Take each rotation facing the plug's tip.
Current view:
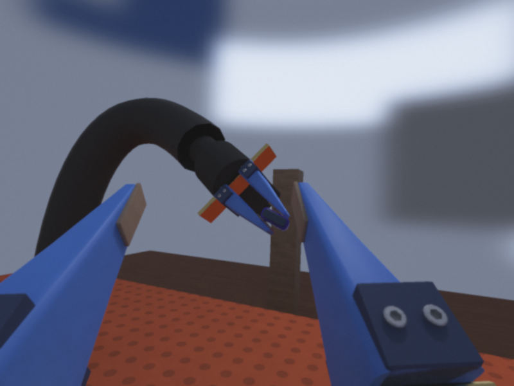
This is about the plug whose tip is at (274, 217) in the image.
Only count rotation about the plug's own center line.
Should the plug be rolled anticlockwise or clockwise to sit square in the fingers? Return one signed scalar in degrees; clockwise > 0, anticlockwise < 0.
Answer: 15
